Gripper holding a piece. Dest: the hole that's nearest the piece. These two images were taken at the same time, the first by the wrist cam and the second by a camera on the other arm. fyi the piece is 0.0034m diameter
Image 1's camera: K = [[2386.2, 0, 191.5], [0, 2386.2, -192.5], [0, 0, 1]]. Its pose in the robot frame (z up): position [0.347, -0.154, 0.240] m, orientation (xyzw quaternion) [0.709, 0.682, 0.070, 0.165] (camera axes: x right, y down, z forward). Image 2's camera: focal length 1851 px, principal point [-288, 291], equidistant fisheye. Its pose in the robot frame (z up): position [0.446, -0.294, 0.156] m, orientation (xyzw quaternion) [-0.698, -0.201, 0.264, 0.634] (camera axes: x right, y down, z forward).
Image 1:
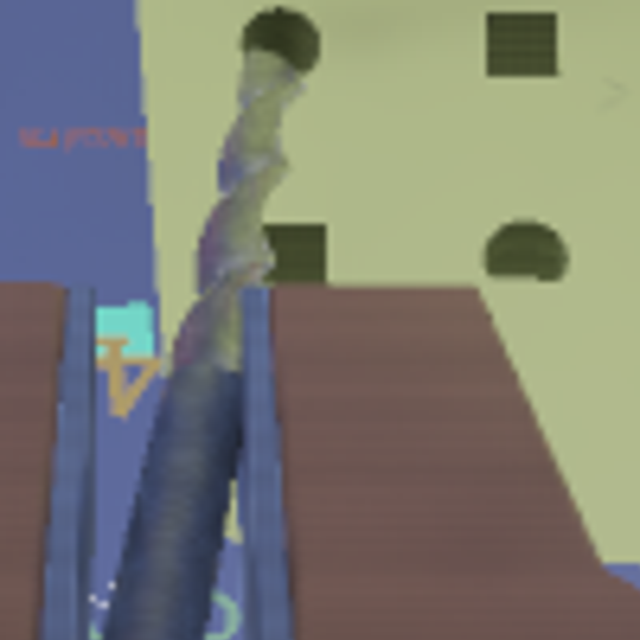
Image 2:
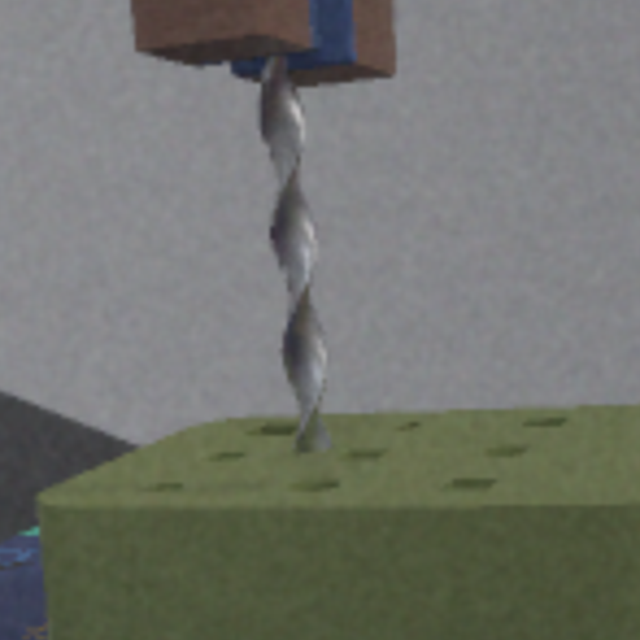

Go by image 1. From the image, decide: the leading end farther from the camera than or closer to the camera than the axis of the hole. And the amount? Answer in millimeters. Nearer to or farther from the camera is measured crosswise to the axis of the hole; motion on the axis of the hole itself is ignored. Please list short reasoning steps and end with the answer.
Image 1: leading end at [275, 71], hole at [280, 44]
Image 2: leading end at [312, 450], hole at [312, 486]
Let g be the gap along the axis, d the offset away from image 1's camera, and s the offset to the right in image 1
s ≈ 0.0 mm
In image 1 it looks 1.3 mm out along the axis: 0.43 g + 0.9 d = 1.3
In image 2 it looks 2.6 mm out along the axis: 0.98 g - 0.11 d + 0.16 s = 2.6
Solving: g = 2.7 mm, d = 0.2 mm
=> farther, 0.2 mm
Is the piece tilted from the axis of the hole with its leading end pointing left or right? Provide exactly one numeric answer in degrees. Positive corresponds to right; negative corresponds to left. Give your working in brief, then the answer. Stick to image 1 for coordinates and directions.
Leading end at [275, 71]
30 mm back along its center line: [203, 406]
If it were straight, that would be at [203, 409]
The difference has a component of 0.3 px left
At about 26.11 px/mm, that's 0.3 / 26.11 = 0.0 mm
Its back end leans asin(0.0 / 30) = 0° that way
=> 0
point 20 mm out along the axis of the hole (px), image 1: [239, 239]
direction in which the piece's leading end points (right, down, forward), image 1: [0.13, -0.33, 0.94]
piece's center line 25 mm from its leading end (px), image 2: [280, 109]
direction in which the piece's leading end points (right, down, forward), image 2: [0.12, 0.99, 0.05]
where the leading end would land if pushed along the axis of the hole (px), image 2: [315, 486]
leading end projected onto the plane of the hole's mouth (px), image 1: [280, 48]
